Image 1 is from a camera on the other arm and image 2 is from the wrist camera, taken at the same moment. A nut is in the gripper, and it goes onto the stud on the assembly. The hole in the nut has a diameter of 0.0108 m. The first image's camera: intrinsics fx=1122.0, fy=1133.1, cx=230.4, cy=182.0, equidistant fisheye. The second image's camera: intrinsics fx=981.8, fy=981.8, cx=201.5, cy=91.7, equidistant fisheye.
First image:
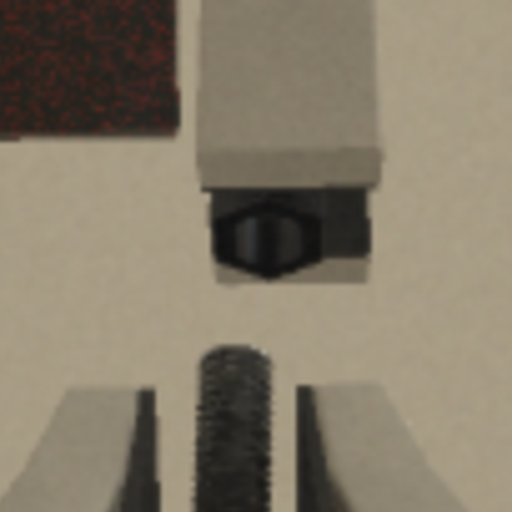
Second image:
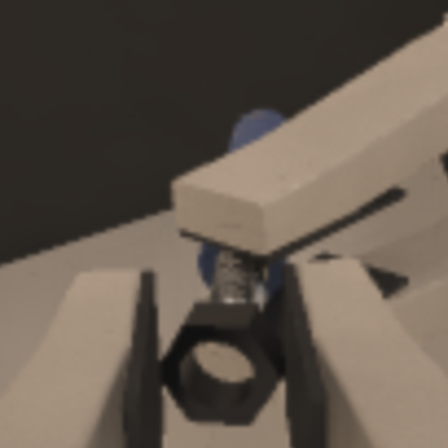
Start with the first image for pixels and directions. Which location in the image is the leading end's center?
(268, 241)
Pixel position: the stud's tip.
(236, 359)
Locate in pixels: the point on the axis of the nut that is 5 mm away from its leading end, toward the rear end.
(268, 214)
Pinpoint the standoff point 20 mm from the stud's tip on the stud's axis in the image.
(239, 230)
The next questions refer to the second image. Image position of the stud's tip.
(232, 324)
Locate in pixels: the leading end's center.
(229, 350)
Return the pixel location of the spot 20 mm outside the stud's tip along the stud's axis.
(222, 382)
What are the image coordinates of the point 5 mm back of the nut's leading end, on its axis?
(222, 365)
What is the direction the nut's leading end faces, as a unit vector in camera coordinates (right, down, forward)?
[0.23, -0.21, 0.95]
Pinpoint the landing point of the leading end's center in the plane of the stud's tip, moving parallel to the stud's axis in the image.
(237, 302)
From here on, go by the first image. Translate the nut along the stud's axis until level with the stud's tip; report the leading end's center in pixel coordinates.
(267, 356)
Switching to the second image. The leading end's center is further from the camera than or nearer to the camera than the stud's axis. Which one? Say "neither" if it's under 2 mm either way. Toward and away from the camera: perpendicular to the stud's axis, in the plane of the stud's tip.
Nearer
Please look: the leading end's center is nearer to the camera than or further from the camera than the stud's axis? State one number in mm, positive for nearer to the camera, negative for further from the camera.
4
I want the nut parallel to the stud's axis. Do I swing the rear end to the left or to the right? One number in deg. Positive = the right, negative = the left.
7
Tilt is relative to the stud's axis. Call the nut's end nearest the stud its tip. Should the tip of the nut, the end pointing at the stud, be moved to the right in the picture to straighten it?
No
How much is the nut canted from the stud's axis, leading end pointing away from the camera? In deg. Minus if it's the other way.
-1
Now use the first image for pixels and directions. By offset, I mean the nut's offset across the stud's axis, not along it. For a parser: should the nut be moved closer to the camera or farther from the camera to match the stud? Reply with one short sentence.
It should be moved farther from the camera.
